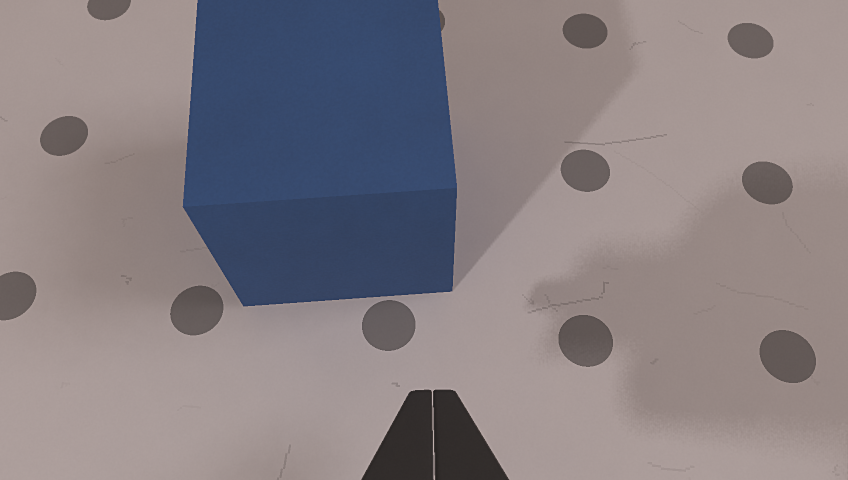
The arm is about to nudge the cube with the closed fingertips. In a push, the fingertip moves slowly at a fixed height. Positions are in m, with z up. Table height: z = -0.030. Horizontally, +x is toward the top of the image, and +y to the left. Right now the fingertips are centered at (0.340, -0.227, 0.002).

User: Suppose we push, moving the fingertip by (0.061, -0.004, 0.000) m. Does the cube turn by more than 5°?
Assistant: Yes

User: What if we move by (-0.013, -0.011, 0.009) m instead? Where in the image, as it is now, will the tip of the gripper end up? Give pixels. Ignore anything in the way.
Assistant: (489, 451)

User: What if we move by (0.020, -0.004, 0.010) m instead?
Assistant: (449, 290)

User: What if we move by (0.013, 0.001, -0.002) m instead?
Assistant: (430, 339)

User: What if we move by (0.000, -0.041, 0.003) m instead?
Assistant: (632, 392)
